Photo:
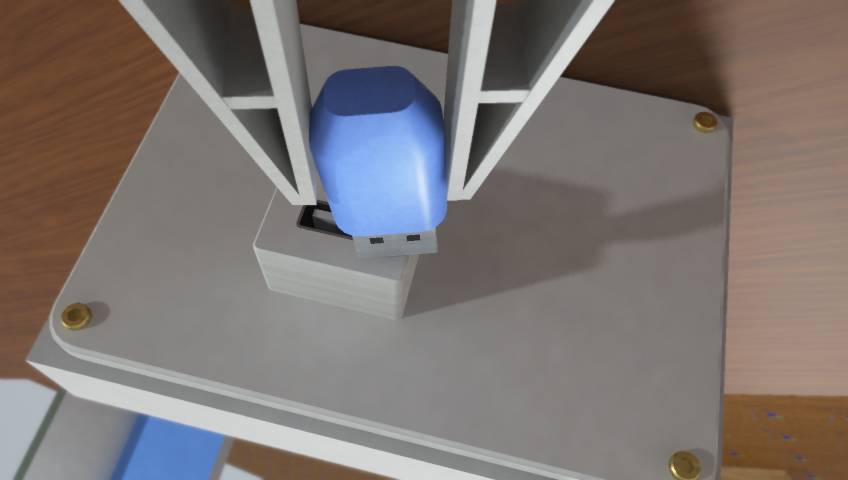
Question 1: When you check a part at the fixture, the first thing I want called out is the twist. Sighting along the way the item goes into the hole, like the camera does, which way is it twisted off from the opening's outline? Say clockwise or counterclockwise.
counterclockwise
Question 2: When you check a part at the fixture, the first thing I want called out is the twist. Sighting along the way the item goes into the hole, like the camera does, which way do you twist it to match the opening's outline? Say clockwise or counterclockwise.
clockwise
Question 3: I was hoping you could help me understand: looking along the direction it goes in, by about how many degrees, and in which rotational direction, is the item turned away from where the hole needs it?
17° counterclockwise
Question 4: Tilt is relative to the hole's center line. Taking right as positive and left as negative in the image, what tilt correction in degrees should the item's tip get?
-5°
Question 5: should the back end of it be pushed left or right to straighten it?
right
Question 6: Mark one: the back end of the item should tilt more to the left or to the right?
right
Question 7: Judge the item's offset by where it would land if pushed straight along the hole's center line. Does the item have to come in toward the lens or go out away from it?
out
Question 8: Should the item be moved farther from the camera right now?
Yes
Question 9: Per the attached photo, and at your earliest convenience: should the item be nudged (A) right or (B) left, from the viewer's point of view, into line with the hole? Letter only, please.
B
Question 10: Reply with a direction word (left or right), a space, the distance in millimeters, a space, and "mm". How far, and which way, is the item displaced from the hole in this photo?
right 8.5 mm
